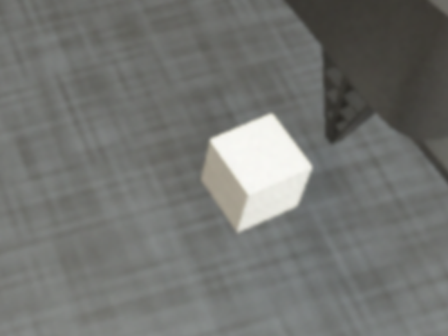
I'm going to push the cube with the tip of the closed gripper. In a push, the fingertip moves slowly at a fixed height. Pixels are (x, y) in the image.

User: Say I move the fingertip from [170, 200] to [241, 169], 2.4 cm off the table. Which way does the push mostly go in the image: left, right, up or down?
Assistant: right

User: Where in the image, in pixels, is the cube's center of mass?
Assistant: [254, 173]

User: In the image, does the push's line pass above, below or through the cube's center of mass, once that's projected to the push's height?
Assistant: Through it

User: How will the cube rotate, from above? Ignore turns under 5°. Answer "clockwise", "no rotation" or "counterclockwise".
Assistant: no rotation
